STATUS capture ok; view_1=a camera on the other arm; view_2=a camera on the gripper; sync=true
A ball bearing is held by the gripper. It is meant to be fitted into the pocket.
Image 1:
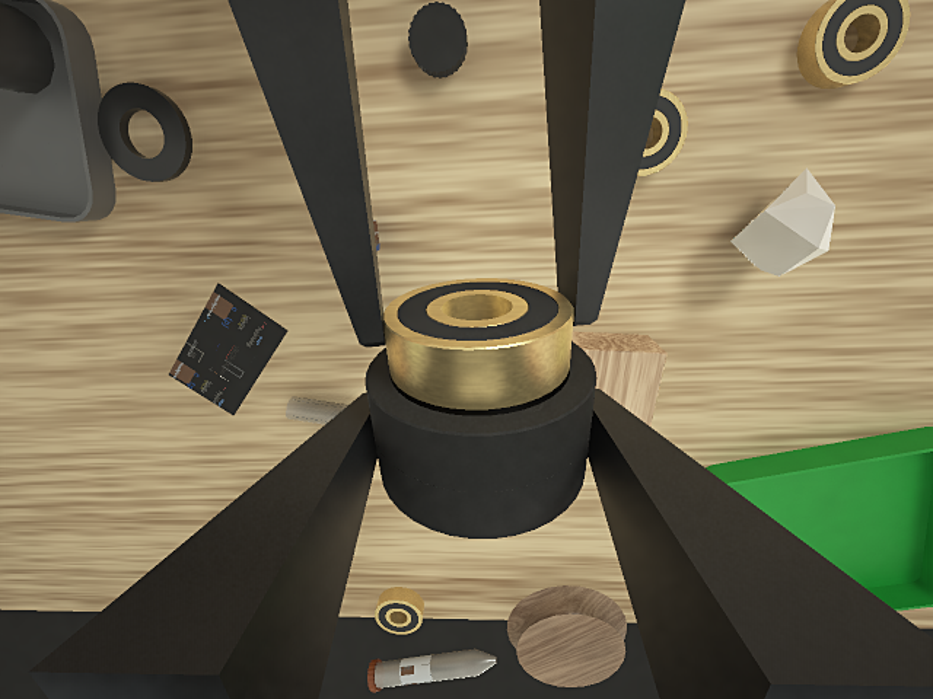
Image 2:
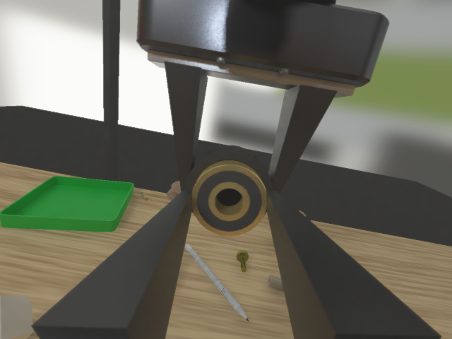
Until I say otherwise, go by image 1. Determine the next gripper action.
It's lined up and straight, so slide it straight in.
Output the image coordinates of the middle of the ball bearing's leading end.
(478,359)
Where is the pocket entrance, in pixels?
(478,363)
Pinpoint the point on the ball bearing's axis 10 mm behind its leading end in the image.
(477,320)
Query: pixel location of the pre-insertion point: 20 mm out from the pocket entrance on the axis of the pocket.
(476,282)
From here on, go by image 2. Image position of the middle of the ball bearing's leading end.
(229,194)
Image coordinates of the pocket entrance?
(229,193)
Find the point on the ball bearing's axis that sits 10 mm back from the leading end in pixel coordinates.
(229,199)
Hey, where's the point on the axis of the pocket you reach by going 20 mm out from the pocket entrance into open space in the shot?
(229,205)
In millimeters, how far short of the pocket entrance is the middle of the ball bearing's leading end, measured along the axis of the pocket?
1.2 mm
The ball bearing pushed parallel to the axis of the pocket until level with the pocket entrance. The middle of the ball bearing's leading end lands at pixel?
(229,193)
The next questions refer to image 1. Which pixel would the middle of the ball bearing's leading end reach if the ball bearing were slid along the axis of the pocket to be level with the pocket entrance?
(478,363)
